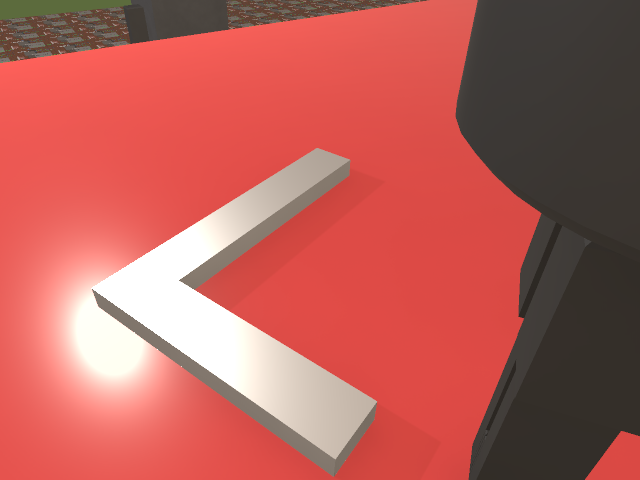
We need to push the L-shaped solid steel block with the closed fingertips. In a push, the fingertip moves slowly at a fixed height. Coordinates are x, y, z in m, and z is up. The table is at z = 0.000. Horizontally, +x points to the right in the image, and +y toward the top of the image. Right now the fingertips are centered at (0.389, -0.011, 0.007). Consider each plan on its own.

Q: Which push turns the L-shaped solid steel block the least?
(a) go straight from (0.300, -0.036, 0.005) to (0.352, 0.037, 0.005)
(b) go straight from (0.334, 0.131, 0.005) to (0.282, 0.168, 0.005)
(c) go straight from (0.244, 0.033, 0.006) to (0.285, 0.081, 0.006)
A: (c)

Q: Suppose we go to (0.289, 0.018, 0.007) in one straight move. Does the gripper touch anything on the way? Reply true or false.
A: true

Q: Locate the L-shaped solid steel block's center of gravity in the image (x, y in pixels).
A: (245, 264)

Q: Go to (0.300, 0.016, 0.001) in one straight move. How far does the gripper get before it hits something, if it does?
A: About 0.035 m

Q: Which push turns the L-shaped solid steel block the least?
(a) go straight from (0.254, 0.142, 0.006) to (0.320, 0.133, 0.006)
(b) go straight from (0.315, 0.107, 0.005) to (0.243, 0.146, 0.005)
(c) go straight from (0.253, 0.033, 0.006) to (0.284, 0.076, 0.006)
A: (c)

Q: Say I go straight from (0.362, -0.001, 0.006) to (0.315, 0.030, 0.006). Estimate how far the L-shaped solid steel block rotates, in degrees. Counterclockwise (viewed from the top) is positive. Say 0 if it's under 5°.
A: -11

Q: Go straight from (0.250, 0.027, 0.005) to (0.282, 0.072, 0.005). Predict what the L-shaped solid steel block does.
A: It slides along with almost no turn.

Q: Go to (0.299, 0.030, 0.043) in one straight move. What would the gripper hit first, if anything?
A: Nothing

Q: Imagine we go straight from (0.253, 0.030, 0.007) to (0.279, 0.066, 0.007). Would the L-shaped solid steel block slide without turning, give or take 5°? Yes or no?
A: Yes

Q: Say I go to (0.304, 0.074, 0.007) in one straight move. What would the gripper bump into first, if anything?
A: The L-shaped solid steel block
